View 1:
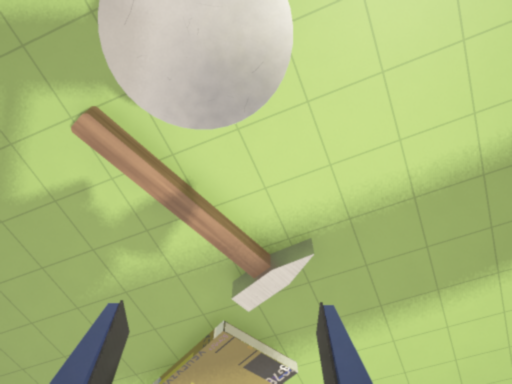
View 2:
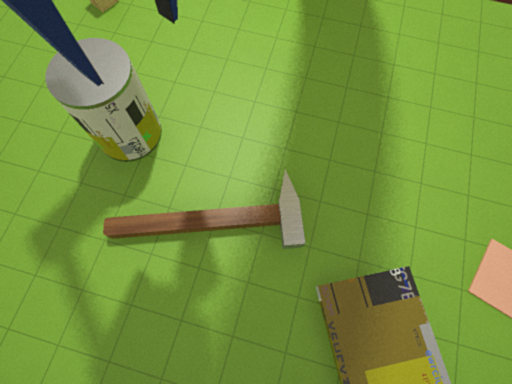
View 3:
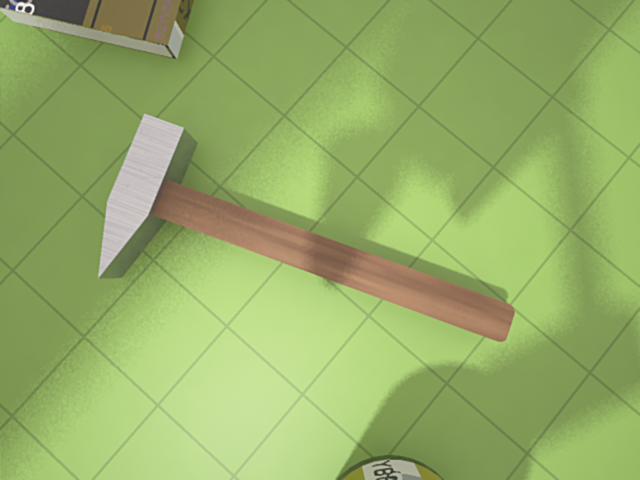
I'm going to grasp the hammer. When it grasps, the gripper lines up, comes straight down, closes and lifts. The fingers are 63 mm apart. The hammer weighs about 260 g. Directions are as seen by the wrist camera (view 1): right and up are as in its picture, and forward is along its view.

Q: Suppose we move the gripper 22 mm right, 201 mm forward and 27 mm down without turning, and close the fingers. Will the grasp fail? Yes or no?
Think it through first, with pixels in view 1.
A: Open fingertips: [230, 274] and [306, 275]
Their height above the table: 18 mm
Way in: clear.
The fingers overlap it by 3 mm from their tips.
Width at the pads: 37 mm
Once gripped, the pads press on it about 5° from head-on.
Weight: about 260 g
Center of mass: [258, 268], 16 mm horizontally from the middle of where it's gripped
The pads can hold that.
Answer: No
